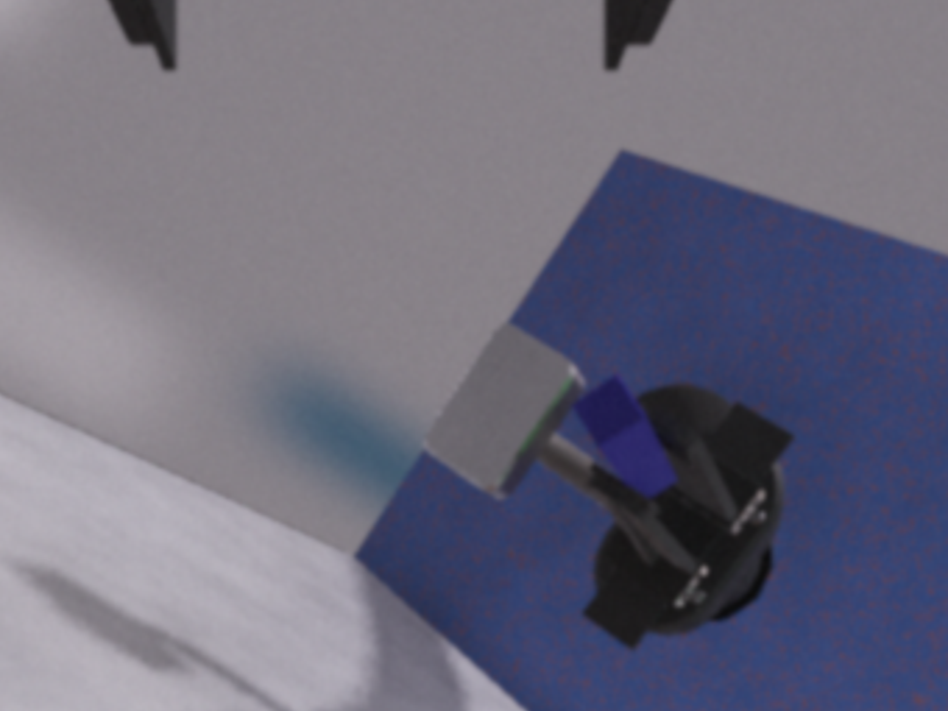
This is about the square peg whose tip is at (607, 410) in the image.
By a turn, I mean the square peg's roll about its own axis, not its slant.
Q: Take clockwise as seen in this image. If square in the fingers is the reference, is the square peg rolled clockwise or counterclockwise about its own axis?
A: Clockwise
